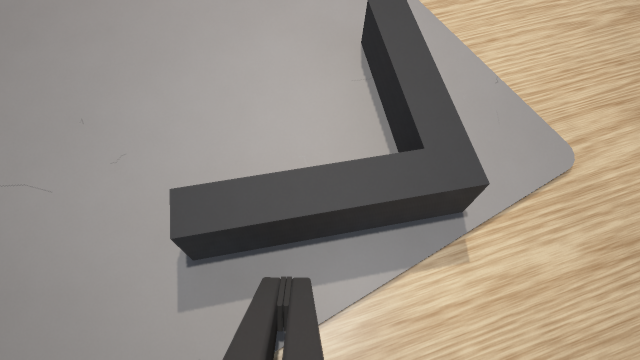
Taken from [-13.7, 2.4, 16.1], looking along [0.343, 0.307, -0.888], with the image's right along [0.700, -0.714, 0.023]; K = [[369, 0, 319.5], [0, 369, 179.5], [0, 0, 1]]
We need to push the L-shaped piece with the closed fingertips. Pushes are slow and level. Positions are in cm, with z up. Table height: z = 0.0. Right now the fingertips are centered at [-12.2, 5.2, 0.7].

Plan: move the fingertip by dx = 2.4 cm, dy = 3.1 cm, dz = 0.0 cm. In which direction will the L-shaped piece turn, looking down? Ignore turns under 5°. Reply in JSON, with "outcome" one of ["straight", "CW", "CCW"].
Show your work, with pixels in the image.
The push goes from [286, 288] to [278, 201].
In the image, it goes mostly up.
The center of mass is at [366, 145]. Projected to the push's height, it's at [364, 153].
The push's line passes left of the center of mass.
Pushing up, left of the center of mass, turns it clockwise.
Answer: {"outcome": "CW"}
